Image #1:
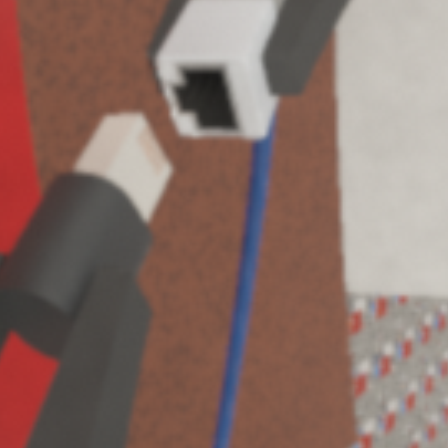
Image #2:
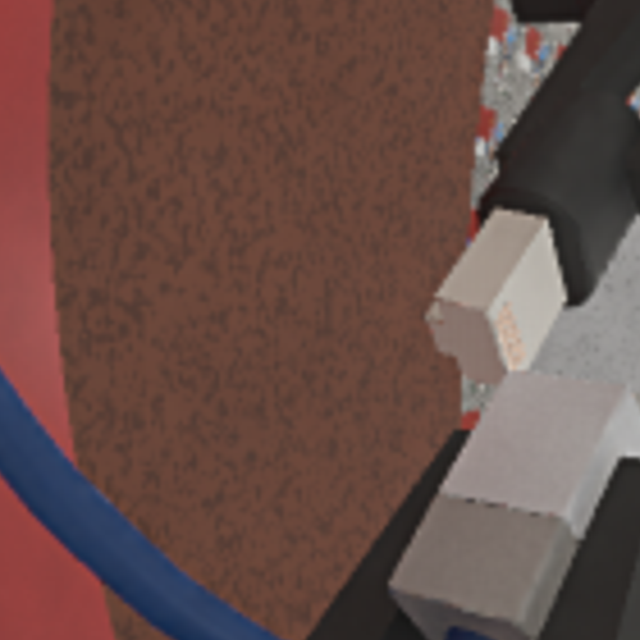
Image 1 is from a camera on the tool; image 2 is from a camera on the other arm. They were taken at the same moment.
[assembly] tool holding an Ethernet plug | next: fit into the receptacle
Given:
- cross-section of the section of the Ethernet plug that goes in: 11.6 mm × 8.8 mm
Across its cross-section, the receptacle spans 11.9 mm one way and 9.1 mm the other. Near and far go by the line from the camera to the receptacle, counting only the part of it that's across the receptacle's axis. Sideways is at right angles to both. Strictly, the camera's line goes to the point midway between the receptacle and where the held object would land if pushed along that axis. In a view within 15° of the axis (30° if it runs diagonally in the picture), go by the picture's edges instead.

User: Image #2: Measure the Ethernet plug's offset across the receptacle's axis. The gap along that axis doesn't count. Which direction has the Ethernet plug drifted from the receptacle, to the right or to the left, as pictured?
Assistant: It has drifted to the left.
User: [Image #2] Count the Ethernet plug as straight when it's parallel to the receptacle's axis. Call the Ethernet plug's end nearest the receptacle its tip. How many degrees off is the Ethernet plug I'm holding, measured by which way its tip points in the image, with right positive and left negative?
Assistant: 1.6°
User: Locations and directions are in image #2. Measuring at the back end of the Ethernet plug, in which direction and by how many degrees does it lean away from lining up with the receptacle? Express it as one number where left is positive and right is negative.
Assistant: +1.6°
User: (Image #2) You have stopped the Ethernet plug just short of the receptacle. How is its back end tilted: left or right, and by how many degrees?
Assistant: Left, 1.6°
